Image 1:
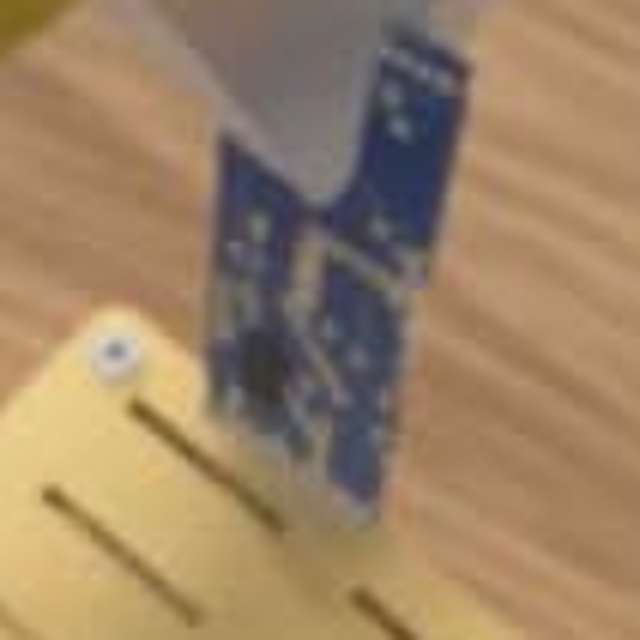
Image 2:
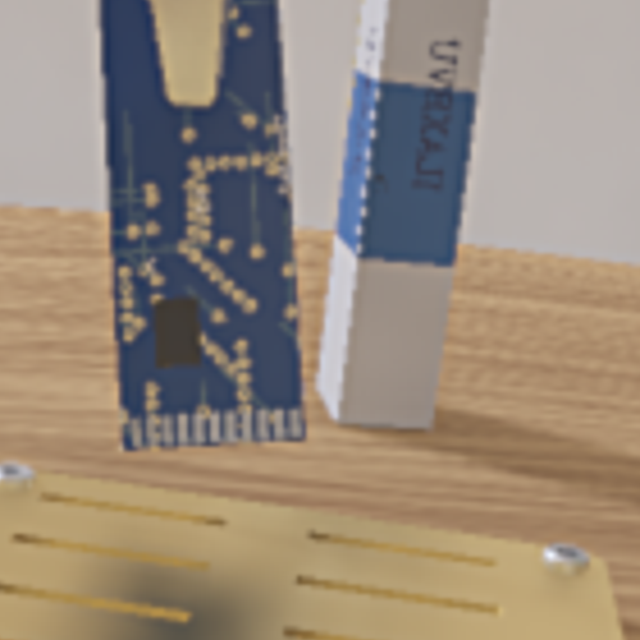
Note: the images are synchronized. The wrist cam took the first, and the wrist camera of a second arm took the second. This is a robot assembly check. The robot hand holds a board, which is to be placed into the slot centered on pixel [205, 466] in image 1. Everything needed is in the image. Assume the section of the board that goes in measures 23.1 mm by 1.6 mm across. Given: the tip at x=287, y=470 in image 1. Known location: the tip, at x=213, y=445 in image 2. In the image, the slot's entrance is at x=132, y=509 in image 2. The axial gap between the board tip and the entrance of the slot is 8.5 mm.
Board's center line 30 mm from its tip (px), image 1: x=313, y=269
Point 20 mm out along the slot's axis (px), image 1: x=198, y=404
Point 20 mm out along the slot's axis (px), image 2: x=145, y=354
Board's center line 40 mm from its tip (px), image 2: x=195, y=128
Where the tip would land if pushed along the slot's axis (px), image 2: x=207, y=509
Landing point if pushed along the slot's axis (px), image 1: x=286, y=493
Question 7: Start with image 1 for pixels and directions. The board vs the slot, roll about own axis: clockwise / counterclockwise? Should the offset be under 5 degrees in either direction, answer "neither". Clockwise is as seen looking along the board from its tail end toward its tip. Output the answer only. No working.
neither
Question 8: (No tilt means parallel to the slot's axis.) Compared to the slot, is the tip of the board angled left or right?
Left.
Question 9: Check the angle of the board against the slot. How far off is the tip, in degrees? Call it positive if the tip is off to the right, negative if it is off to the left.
-4°
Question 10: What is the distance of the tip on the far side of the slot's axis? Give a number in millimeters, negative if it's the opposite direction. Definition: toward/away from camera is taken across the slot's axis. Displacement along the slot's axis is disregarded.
-4
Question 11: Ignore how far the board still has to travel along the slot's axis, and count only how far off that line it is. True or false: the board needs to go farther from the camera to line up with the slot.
True
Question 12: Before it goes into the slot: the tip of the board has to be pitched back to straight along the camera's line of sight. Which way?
Away from the lens
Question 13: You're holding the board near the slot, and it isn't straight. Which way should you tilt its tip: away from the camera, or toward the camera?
away
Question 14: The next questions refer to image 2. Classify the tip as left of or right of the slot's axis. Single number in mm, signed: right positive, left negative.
+9
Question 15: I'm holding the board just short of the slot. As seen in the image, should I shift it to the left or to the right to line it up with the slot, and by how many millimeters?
To the left, 9 mm
